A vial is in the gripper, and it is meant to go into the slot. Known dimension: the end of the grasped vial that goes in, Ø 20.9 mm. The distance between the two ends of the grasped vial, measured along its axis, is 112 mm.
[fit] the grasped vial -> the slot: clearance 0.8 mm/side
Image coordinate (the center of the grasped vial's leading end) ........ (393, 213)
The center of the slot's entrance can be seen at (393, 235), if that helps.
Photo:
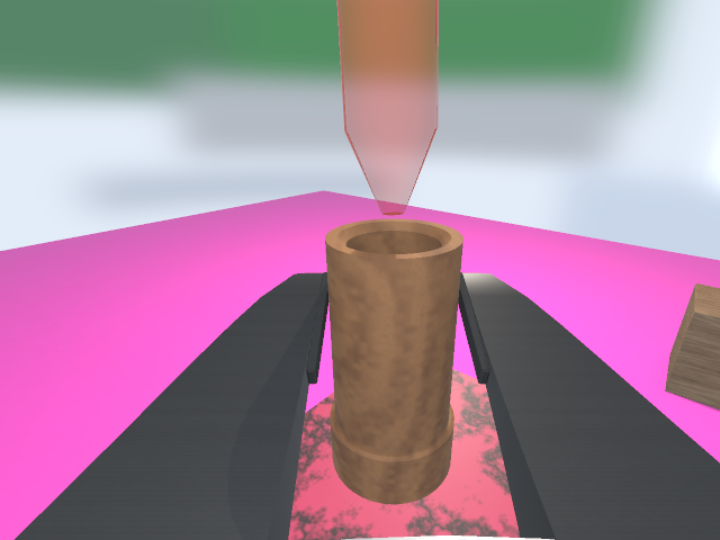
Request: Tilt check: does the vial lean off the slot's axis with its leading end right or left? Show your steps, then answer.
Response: Leading end at (393, 213)
30 mm back along its center line: (389, 74)
If it were straight, that would be at (394, 72)
The difference has a component of 5.0 px left
At about 4.7 px/mm, that's 5.0 / 4.7 = 1.1 mm
Its tail end leans asin(1.1 / 30) = 2° that way, so its leading end points right
=> right

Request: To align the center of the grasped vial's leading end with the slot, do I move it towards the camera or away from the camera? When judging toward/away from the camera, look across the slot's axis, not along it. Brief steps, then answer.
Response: Leading end at (393, 213), slot at (393, 235)
Gap along the axis ≈ 4.3 mm
Pushed straight in, it lands at (392, 231)
Its miss has a component of 4.5 px away from the camera
Scale that way ≈ 1.18 px/mm
Offset = 4.5 / 1.18 = 3.8 mm
=> towards

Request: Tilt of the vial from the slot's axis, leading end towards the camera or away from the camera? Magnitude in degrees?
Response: towards, 6°
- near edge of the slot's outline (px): (393, 251)
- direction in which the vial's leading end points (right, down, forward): [0.04, 0.96, 0.28]
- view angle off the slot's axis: 73°
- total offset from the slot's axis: 3.8 mm
